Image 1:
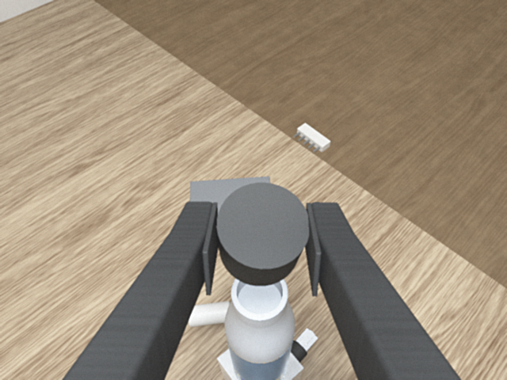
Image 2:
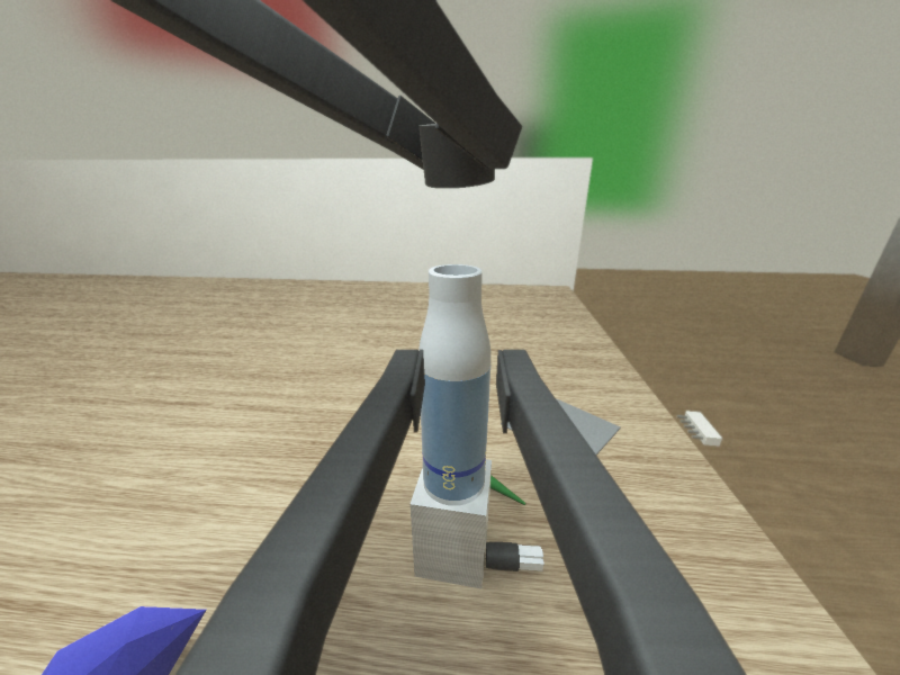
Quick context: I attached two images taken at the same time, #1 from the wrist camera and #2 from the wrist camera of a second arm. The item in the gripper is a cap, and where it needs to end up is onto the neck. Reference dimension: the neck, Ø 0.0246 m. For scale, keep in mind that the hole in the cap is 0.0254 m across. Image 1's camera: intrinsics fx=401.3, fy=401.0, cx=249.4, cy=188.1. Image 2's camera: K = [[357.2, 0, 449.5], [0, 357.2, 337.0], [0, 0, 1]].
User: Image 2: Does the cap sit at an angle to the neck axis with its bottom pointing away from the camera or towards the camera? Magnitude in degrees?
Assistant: 9° away
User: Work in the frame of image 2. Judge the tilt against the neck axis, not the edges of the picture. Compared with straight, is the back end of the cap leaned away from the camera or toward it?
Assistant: Toward the camera
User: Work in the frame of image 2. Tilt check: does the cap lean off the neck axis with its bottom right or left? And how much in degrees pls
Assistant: 4° right
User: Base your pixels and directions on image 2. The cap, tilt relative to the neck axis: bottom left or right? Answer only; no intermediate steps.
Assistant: right
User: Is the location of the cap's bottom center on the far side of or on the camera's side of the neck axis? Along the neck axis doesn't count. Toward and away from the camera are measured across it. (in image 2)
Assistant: far side
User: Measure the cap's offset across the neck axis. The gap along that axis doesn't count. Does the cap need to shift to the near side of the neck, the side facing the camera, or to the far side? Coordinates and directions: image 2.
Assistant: near
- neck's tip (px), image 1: [259, 291]
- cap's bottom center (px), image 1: [259, 246]
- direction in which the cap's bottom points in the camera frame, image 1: [-0.04, 0.46, 0.89]
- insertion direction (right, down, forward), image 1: [0.02, 0.59, 0.80]
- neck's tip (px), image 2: [455, 269]
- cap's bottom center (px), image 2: [459, 181]
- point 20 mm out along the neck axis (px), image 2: [455, 224]
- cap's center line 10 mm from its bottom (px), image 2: [458, 155]
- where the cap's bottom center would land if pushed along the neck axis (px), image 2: [458, 269]
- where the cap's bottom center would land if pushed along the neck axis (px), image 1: [259, 286]
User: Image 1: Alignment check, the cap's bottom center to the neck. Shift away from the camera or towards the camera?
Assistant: towards
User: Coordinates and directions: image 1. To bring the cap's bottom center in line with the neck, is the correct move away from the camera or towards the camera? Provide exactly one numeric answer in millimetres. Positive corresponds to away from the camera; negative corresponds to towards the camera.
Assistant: -2
